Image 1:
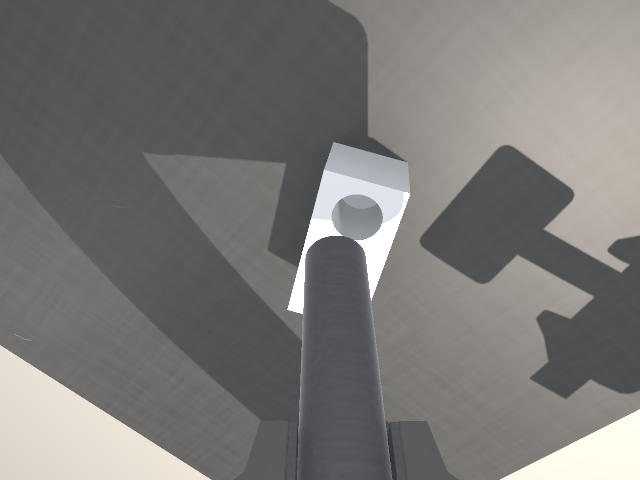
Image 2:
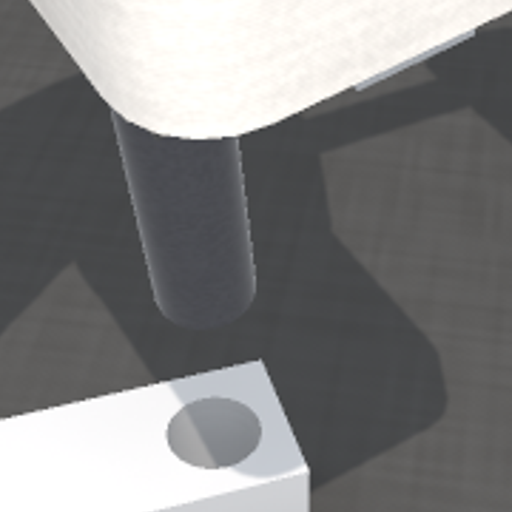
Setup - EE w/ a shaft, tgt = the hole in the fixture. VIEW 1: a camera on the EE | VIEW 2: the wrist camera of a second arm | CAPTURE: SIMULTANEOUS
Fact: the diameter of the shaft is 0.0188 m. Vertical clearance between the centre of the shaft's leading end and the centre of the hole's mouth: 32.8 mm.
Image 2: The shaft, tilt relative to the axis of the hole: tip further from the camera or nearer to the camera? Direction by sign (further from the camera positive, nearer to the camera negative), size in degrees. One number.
10.4
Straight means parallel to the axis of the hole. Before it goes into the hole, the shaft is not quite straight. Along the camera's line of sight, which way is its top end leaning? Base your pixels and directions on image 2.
Toward the camera
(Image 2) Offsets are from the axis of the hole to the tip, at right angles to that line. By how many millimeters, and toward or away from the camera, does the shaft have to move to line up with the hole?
5.4 mm toward the camera.
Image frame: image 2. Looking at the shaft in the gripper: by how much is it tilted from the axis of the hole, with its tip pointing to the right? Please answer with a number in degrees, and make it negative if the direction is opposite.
4.1
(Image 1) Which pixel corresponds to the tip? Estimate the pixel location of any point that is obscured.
(335, 255)
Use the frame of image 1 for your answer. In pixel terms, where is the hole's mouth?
(357, 217)
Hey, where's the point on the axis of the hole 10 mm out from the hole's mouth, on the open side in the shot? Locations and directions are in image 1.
(355, 230)
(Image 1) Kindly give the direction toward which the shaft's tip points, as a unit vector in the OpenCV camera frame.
[0.00, -0.60, 0.80]
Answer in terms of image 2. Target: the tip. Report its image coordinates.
(206, 294)
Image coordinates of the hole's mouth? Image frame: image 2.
(214, 432)
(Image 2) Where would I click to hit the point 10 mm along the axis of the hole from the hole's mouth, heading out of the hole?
(212, 398)
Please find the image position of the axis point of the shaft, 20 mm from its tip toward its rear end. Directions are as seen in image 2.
(194, 225)
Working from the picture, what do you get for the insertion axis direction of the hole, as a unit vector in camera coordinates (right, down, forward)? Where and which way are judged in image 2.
[-0.02, 0.71, 0.70]
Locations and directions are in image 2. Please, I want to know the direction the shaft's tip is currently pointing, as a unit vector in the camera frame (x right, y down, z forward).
[0.03, 0.57, 0.82]
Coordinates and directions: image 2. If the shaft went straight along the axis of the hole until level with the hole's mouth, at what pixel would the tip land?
(213, 412)
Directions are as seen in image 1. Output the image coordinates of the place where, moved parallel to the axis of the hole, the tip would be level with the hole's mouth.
(344, 211)
